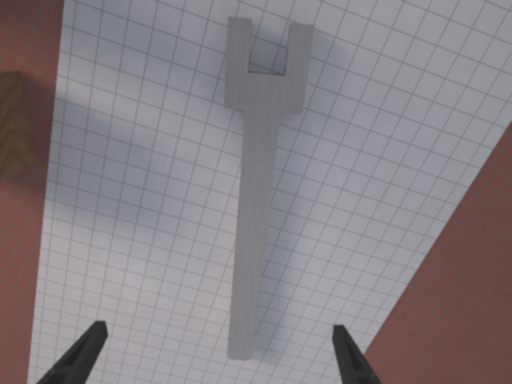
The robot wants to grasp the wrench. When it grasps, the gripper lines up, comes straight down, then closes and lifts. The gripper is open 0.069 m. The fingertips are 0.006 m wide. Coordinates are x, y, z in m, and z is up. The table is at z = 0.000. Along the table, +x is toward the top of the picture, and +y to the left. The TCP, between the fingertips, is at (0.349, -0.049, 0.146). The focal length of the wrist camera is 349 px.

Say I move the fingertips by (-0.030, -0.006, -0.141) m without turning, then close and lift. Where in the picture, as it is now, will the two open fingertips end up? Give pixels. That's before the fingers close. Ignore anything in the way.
(201, 209) and (298, 211)

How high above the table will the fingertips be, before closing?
0.005 m

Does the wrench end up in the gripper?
Yes

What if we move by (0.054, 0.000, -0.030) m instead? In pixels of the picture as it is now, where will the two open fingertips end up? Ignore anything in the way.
(115, 130) and (329, 134)

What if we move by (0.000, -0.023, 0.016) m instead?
(169, 376) and (432, 380)

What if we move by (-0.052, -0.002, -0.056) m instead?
(172, 321) and (307, 323)
